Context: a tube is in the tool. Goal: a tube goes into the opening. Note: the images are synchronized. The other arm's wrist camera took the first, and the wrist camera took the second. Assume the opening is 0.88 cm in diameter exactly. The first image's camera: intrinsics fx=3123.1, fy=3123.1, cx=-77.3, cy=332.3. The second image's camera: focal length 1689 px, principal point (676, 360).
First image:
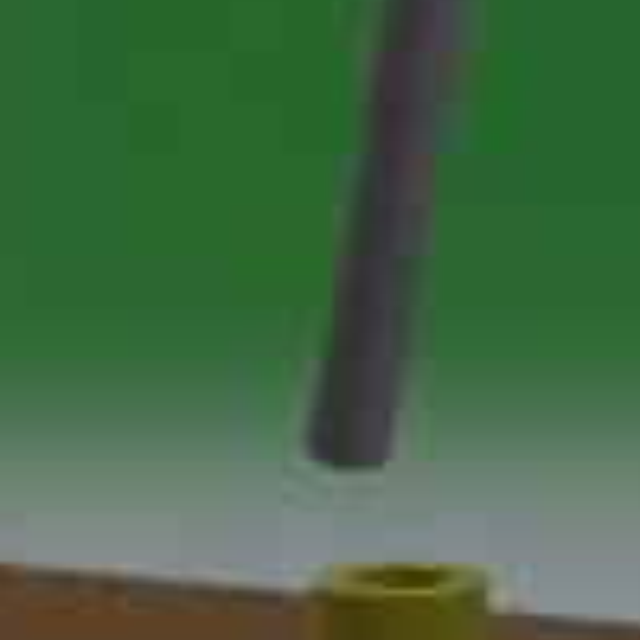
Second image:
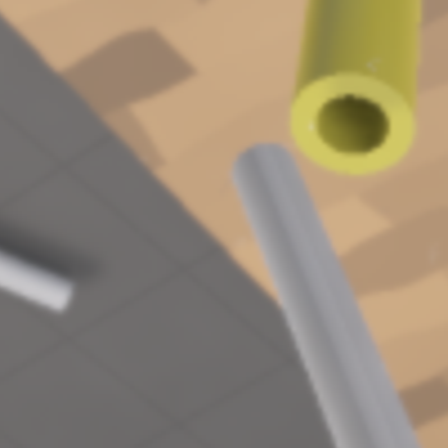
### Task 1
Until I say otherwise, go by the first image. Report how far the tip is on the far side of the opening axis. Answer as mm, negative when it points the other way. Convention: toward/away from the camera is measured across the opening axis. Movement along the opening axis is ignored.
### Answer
+8

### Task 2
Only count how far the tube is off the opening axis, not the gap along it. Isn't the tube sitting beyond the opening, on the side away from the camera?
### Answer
Yes

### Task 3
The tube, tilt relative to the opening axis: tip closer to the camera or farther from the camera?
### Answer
Farther

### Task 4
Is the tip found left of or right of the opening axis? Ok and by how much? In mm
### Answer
Left, 4 mm

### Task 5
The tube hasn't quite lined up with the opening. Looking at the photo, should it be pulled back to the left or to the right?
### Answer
It should be pulled back to the right.
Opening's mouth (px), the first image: (398, 577)
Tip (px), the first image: (346, 451)
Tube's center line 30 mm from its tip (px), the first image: (401, 122)
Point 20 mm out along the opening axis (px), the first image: (396, 337)
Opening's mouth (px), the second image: (352, 125)
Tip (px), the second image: (263, 169)
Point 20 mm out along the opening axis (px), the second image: (342, 232)
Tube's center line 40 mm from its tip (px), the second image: (360, 402)
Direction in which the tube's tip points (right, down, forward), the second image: [-0.40, -0.65, 0.65]
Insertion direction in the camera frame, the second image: [-0.08, -0.69, 0.72]
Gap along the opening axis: 9 mm
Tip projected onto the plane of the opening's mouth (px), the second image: (271, 121)
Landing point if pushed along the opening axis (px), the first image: (347, 558)
